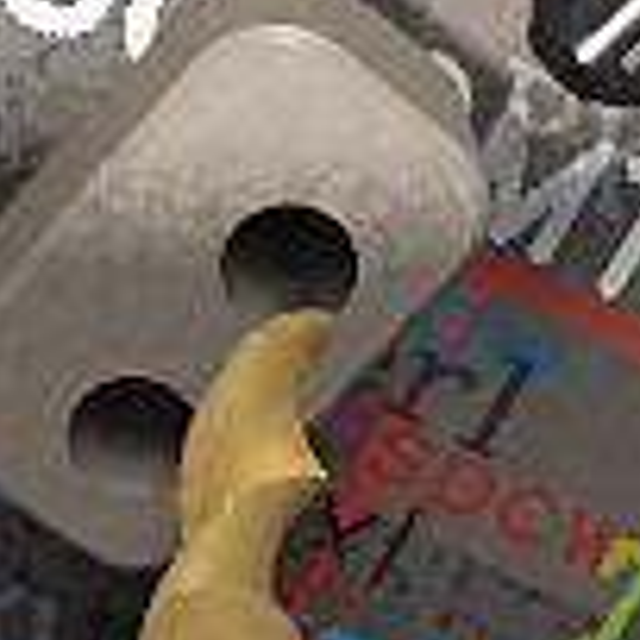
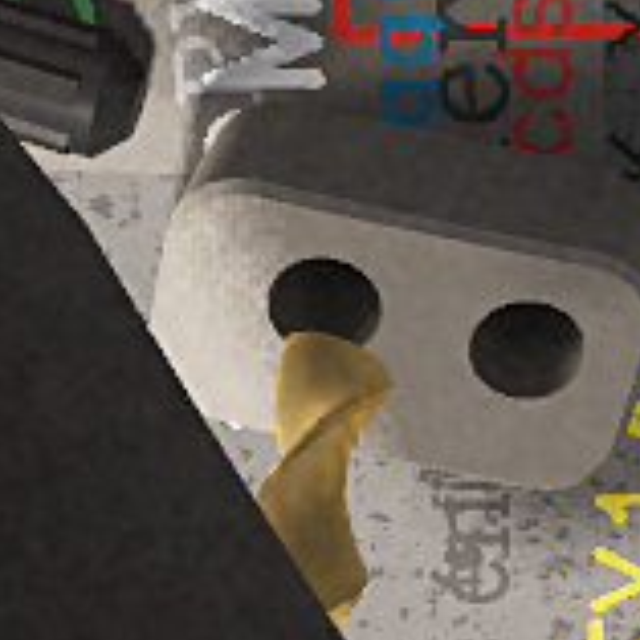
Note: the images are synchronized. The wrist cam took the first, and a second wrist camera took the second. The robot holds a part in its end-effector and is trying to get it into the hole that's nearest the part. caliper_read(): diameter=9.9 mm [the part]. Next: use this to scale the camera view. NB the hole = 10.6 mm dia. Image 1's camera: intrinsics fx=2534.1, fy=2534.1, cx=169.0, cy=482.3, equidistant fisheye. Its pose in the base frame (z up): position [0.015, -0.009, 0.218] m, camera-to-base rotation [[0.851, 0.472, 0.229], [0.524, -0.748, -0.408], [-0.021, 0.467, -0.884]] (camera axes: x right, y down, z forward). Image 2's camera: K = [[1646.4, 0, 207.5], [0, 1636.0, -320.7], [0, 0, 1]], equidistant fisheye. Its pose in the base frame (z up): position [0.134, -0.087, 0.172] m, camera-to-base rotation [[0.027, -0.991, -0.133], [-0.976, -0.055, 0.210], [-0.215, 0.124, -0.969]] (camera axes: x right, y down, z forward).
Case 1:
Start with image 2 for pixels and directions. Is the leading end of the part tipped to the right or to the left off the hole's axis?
left
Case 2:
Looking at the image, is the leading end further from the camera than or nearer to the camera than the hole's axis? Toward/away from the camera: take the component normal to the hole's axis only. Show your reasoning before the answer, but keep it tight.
Image 2: leading end at (339, 360), hole at (324, 308)
Image 1: leading end at (275, 349), hole at (289, 268)
Let g be the gap along the axis, d the offset away from image 2's camera, and s the offset to the right in image 2
s ≈ 2.6 mm
In image 2 it looks 4.0 mm out along the axis: 0.5 g + 0.86 d - 0.01 s = 4.0
In image 1 it looks 5.9 mm out along the axis: 0.39 g - 0.67 d + 0.63 s = 5.9
Solving: g = 9.5 mm, d = -0.8 mm
So: nearer
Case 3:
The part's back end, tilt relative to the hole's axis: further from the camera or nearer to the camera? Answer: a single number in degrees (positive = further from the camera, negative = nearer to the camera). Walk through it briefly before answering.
Leading end at (339, 360)
20 mm back along its center line: (311, 507)
If it were straight, that would be at (300, 491)
The difference has a component of 13.3 px further from the camera
At about 10.33 px/mm, that's 13.3 / 10.33 = 1.3 mm
Its back end leans asin(1.3 / 20) = 4° that way, so its leading end points nearer to the camera
So: 4
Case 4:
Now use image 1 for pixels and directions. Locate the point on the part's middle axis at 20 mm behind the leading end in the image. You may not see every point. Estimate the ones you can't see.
(253, 476)
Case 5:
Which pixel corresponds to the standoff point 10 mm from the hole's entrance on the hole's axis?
(292, 322)
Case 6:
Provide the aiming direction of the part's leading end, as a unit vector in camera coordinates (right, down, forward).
[0.11, -0.47, 0.88]
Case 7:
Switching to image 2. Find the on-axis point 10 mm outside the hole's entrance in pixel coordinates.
(306, 362)
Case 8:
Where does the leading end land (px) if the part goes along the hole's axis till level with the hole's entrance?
(354, 308)
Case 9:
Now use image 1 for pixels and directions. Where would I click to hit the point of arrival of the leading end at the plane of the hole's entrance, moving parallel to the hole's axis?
(273, 298)
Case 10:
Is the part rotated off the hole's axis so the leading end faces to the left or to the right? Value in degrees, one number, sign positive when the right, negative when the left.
5
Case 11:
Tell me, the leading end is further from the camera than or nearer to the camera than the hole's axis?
further
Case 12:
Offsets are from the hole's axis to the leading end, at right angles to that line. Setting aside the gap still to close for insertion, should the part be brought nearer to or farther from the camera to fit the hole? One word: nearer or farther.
nearer
